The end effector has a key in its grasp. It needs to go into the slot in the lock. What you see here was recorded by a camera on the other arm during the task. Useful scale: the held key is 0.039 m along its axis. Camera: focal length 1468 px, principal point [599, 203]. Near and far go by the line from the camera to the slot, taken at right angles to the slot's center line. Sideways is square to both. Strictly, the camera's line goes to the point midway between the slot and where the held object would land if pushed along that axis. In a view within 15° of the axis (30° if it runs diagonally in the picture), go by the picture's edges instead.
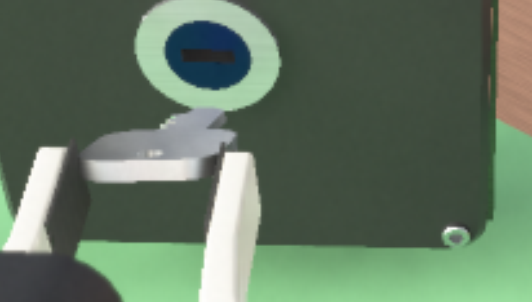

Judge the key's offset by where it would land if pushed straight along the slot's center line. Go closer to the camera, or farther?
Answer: Closer.

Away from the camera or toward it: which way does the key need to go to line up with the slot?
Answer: toward

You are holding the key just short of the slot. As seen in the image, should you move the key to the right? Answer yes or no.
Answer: No

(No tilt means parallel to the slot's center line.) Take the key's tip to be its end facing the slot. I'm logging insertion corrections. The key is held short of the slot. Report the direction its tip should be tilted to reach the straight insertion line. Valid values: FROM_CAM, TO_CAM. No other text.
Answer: TO_CAM

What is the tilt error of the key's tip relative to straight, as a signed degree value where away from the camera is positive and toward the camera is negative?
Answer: +25°

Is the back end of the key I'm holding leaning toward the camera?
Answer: Yes.

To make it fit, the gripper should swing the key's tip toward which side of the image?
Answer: Left
